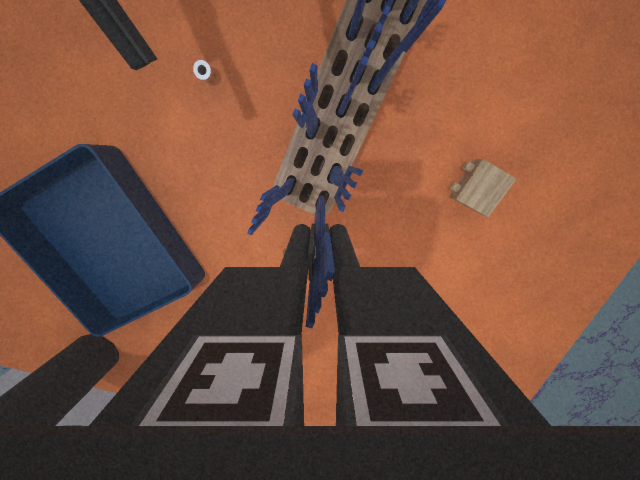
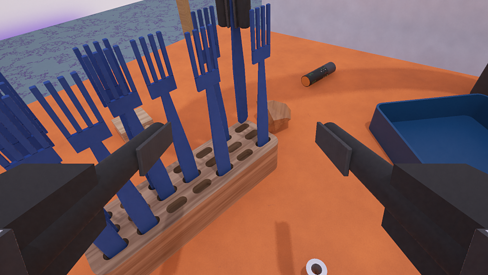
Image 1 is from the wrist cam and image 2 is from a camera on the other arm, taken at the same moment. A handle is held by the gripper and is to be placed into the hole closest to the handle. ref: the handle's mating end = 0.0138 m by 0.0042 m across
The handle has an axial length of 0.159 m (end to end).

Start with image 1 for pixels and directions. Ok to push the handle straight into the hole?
Not yet. Twist the handle 4.8 degrees clockwise, as seen from its back end. Shift the handle 2.0 mm to the right. Then push it straight in.

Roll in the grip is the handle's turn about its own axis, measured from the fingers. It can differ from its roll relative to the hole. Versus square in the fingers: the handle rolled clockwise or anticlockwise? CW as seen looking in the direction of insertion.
clockwise

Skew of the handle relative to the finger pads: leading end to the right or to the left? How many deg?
0.0 degrees
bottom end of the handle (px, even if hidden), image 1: (319, 202)
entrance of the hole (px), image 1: (322, 200)
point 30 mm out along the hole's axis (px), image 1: (322, 206)
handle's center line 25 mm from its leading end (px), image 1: (319, 207)
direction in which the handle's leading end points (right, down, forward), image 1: [0.00, -0.31, 0.95]
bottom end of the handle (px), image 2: (243, 121)
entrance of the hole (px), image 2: (241, 127)
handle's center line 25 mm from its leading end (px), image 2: (241, 101)
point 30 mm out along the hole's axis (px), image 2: (239, 105)
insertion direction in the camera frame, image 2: [0.07, 0.74, 0.67]
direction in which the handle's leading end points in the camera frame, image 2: [0.06, 0.74, 0.67]
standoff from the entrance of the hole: 8.9 mm
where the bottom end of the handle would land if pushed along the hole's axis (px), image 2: (243, 128)
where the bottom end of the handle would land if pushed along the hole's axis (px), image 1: (319, 200)

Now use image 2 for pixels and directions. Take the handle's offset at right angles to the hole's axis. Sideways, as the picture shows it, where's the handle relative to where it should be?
Too far right

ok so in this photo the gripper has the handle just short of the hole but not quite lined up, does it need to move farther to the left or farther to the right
farther to the left
